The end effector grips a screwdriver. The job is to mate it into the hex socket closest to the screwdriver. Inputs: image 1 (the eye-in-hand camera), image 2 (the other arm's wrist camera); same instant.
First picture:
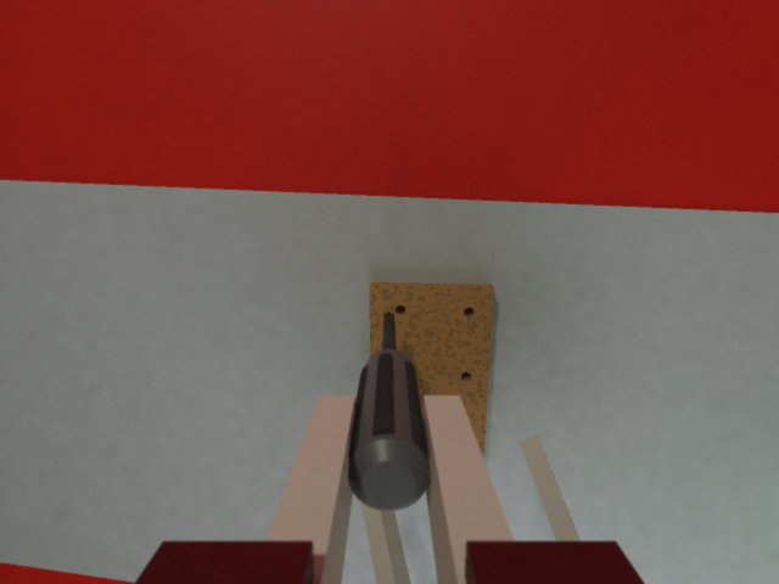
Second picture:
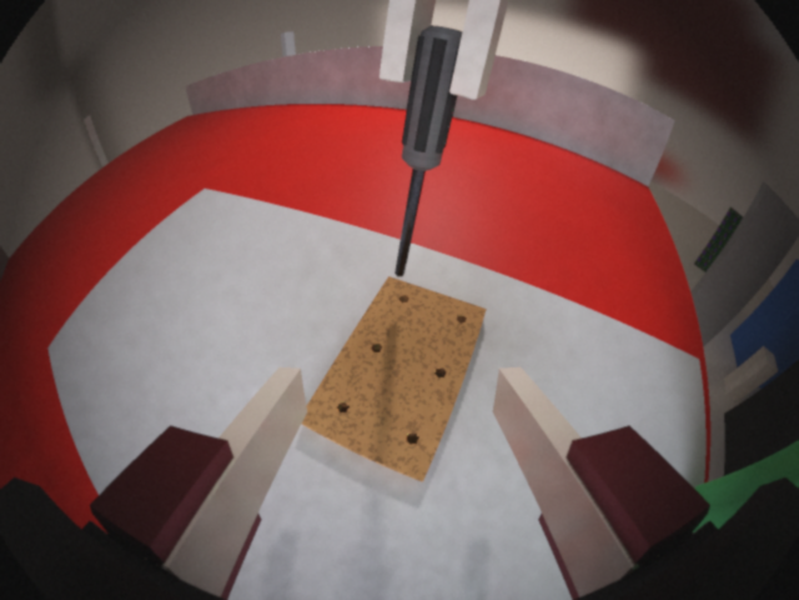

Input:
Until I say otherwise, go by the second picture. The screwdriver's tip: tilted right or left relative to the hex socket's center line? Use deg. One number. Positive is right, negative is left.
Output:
-7
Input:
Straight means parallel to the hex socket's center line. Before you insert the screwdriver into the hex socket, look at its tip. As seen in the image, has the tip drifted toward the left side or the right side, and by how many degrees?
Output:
The left side, 7 degrees
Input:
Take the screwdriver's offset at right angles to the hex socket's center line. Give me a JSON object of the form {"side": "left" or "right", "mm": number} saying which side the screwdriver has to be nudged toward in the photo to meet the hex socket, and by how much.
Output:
{"side": "right", "mm": 3.1}
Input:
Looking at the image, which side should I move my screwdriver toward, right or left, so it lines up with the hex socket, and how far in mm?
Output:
Right, 3.1 mm
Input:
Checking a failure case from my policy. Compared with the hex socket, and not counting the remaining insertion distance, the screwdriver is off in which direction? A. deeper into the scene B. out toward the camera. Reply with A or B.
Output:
A
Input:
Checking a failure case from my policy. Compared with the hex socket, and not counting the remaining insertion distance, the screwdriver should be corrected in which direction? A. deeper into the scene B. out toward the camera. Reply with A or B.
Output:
B
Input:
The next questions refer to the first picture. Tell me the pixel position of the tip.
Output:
[389, 316]
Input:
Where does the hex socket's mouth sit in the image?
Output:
[400, 310]
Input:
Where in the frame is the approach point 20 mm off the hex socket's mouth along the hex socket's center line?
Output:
[397, 321]
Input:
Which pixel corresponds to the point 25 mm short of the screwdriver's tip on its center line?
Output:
[389, 331]
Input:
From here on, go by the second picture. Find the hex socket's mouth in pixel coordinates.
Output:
[404, 298]
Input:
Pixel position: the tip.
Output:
[399, 274]
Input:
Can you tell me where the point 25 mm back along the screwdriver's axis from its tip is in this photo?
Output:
[405, 241]
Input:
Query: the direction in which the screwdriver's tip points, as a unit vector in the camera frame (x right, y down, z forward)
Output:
[-0.13, 0.62, 0.77]
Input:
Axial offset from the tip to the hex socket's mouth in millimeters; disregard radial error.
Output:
18.8 mm
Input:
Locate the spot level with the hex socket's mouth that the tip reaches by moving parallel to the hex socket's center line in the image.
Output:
[399, 294]
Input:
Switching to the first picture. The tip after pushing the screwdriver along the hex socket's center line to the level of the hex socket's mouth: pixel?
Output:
[393, 306]
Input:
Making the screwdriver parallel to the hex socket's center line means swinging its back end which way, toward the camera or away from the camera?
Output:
away
